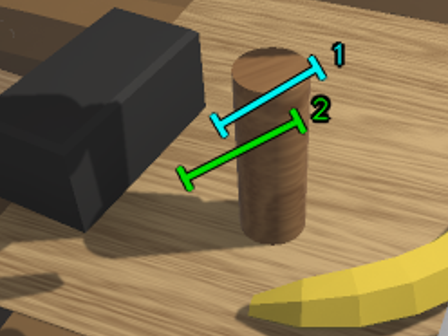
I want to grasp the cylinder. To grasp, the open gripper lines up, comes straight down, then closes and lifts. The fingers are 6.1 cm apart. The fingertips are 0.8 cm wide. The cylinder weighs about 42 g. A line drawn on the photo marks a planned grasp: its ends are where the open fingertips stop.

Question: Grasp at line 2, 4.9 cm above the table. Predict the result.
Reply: It's held firmly, and lifts cleanly.
